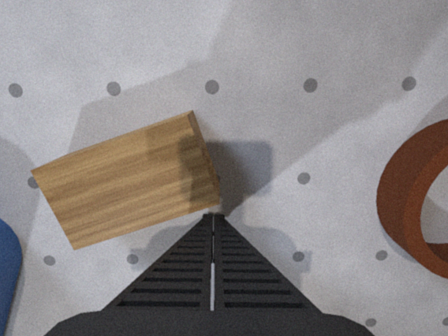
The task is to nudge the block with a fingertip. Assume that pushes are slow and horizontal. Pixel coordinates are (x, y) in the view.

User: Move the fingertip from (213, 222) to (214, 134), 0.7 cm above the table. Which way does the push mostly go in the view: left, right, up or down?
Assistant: up

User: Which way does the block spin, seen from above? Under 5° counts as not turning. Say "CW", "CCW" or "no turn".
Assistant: CCW
